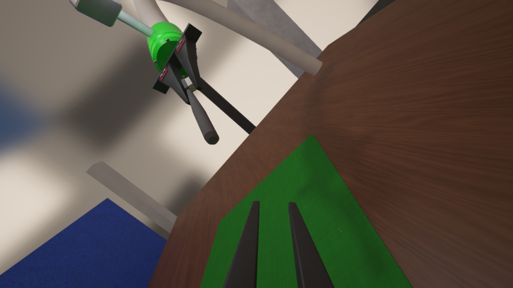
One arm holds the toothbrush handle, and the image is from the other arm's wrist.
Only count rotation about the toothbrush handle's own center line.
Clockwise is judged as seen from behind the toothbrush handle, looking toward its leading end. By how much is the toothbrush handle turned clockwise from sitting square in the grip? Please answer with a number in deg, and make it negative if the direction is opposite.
-26
